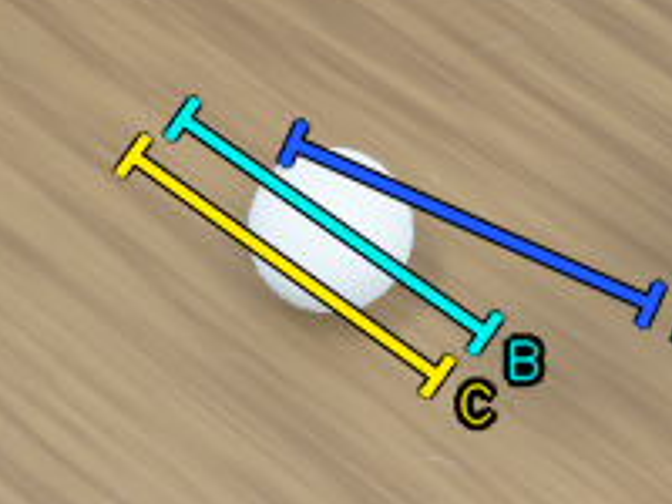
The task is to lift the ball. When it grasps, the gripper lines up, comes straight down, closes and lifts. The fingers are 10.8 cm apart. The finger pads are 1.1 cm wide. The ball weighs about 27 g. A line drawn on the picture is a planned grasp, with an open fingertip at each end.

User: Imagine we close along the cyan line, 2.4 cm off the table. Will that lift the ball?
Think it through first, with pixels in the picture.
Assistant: Open fingertips: (182, 118) and (485, 333)
Way in: clear.
The fingers overlap it by 2.0 cm from their tips.
Width at the pads: 4.3 cm
Once gripped, the pads press on it about 10° from head-on.
Weight: about 27 g
Center of mass: (330, 230), 0.1 cm horizontally from the middle of where it's gripped
The pads can hold that.
Answer: Yes
